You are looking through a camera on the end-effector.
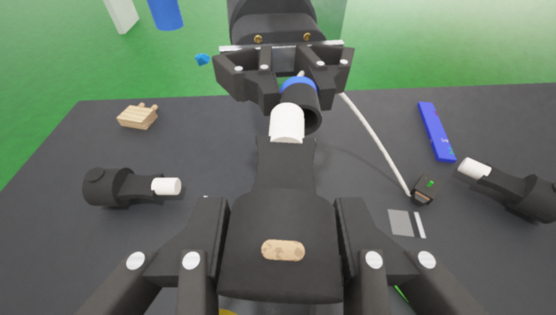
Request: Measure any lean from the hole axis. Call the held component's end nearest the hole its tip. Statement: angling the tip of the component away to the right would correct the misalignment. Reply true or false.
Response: false
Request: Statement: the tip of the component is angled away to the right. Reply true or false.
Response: true
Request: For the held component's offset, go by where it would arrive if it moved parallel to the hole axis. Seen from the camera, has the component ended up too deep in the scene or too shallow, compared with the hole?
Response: Too shallow
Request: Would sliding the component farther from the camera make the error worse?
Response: No
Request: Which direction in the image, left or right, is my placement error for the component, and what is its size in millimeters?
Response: Left, 6.8 mm
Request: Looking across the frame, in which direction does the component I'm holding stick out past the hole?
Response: To the left.
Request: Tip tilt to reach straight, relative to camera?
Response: 3.4° away from the camera.
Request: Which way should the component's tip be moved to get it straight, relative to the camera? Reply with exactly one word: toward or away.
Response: away
